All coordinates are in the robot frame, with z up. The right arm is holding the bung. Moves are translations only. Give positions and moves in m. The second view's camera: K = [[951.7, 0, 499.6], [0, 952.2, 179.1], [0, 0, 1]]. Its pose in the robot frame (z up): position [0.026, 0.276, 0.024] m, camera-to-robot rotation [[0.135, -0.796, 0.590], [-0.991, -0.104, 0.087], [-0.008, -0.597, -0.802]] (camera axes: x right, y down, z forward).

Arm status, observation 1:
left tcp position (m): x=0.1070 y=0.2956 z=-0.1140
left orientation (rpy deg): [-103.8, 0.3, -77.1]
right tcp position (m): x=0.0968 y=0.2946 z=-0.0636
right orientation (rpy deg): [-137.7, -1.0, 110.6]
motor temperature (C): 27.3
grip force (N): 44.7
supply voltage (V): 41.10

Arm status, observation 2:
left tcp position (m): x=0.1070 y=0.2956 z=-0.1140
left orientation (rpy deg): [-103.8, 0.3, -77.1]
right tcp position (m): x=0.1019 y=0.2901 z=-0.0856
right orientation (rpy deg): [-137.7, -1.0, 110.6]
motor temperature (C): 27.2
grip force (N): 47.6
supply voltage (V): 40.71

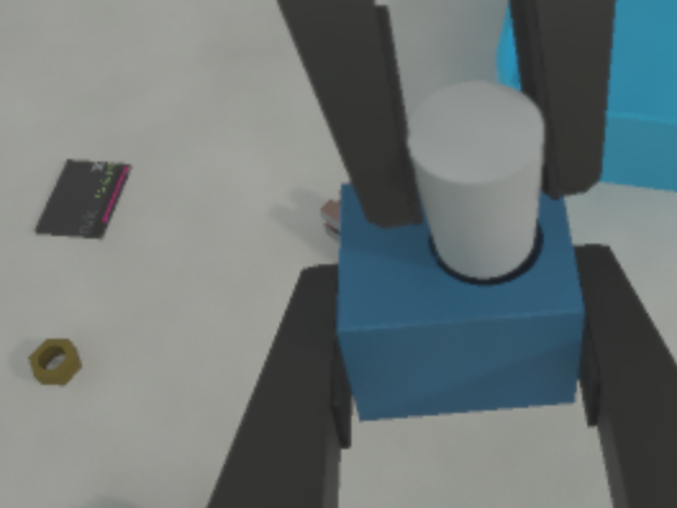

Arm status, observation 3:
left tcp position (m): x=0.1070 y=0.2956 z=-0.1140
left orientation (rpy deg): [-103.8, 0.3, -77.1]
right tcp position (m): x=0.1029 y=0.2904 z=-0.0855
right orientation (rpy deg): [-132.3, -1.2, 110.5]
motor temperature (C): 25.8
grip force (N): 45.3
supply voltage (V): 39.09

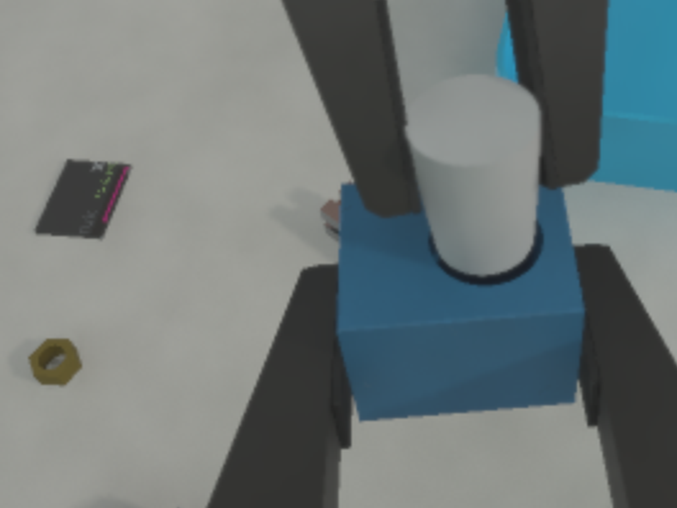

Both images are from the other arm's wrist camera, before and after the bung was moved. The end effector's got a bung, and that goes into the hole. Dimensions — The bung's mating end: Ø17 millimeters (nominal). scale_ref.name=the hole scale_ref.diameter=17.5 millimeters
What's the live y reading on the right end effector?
0.2904
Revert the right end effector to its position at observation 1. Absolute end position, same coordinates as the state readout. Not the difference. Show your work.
Now at x=0.1029 y=0.2904 z=-0.0855
Move by x=-0.0061 y=0.0042 z=0.0219
x: 0.1029 - 0.0061 = 0.0968
y: 0.2904 + 0.0042 = 0.2946
z: -0.0855 + 0.0219 = -0.0636
Answer: x=0.0968 y=0.2946 z=-0.0636
